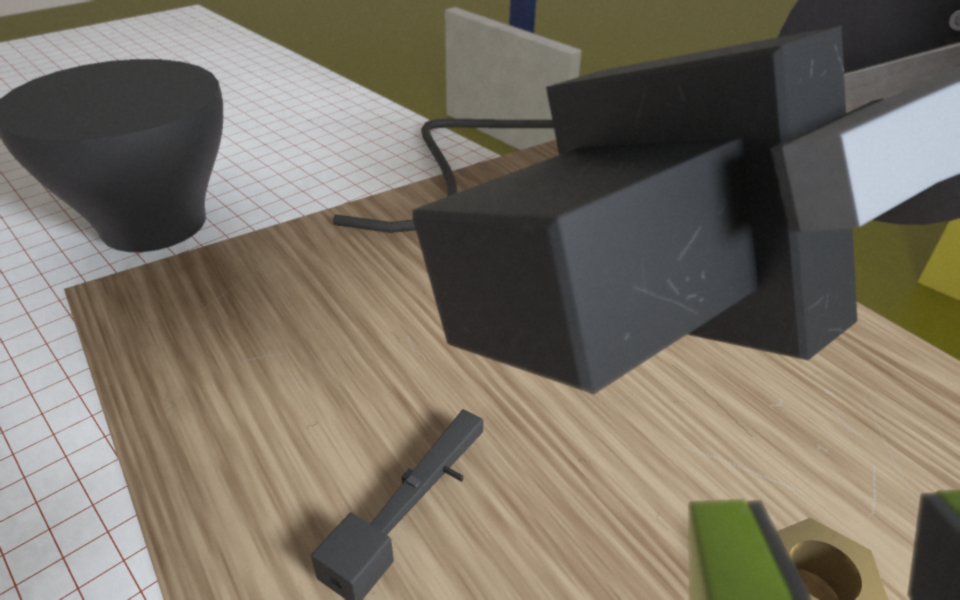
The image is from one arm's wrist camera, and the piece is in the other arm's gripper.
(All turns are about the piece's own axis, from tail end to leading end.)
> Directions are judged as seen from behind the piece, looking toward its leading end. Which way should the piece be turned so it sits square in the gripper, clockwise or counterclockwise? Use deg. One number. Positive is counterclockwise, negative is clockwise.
-8
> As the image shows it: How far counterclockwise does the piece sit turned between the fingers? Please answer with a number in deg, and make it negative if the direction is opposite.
-8
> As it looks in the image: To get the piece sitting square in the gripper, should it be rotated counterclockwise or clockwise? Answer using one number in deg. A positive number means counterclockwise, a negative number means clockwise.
+8
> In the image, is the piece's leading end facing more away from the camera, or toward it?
toward
